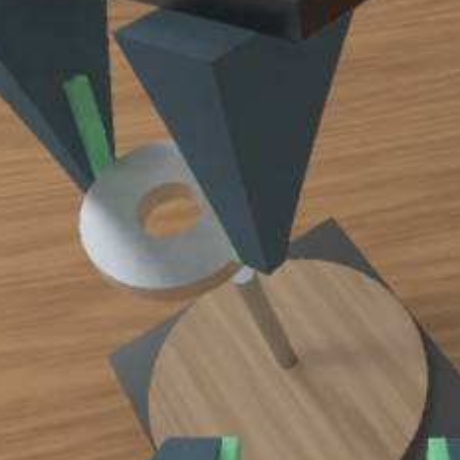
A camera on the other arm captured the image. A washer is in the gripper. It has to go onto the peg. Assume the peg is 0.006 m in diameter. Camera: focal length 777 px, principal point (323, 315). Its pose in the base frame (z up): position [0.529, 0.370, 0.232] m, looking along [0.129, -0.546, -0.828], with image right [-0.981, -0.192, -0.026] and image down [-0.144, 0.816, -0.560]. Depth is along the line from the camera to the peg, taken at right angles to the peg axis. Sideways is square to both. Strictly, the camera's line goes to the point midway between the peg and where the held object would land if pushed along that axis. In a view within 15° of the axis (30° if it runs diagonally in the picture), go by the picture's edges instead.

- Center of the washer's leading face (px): (176, 225)
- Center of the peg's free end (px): (242, 272)
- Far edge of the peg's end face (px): (237, 264)
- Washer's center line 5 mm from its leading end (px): (170, 211)
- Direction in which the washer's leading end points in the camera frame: [0.07, 0.46, 0.89]
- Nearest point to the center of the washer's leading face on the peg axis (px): (200, 194)
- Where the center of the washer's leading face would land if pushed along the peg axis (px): (221, 300)

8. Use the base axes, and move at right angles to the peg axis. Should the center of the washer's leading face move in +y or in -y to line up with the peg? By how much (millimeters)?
-y, 8 mm

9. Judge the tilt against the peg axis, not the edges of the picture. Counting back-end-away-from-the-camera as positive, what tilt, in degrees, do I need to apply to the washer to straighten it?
4 degrees

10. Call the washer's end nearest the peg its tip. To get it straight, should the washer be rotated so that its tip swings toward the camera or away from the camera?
Toward the camera

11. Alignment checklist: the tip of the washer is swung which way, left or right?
left

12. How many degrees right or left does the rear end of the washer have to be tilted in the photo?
5° left.

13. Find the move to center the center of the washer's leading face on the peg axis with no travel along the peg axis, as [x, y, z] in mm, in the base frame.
[-3.2, -8.0, 1.4]

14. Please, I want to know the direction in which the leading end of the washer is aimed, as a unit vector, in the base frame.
[-0.02, -0.12, -0.99]

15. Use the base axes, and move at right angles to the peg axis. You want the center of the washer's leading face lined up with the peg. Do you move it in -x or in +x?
-x

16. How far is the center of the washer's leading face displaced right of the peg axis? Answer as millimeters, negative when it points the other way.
-8

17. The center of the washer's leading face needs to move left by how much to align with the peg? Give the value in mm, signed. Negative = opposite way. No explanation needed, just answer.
-8

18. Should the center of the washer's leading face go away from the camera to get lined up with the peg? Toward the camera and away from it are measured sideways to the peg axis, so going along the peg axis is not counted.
Yes

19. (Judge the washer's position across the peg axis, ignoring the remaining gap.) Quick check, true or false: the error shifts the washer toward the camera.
True
